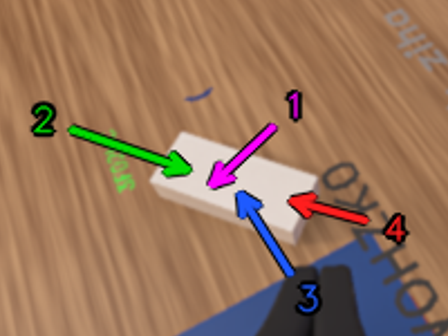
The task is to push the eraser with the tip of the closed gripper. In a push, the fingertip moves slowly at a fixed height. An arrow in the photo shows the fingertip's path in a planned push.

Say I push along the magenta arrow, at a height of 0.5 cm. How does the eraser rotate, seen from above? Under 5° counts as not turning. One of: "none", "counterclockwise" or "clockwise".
counterclockwise
